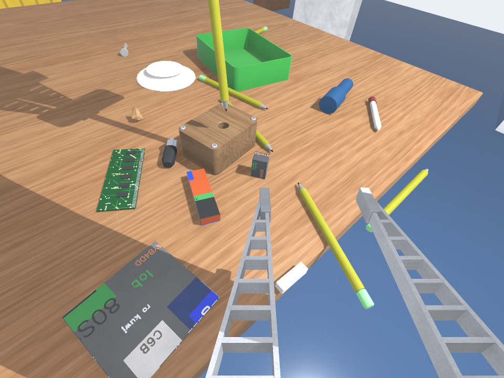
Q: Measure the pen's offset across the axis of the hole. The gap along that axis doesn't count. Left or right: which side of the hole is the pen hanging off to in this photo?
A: right
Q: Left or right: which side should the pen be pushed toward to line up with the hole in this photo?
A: left
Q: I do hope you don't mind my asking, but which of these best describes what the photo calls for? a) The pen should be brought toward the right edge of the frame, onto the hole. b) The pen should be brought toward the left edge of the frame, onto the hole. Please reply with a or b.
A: b
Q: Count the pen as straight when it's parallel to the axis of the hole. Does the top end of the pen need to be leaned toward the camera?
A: Yes
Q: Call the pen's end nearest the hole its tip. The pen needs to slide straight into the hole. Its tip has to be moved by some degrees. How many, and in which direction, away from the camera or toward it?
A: 7 degrees, away from the camera.
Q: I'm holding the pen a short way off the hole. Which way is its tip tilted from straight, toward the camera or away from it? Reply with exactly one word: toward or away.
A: toward
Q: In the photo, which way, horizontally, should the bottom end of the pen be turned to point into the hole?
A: Left
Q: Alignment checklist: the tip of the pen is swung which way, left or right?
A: right
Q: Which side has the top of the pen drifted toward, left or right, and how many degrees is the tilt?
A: Left, 6°
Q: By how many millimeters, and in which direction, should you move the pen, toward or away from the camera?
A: 14.3 mm away from the camera
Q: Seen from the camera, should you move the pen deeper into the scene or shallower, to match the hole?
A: Deeper
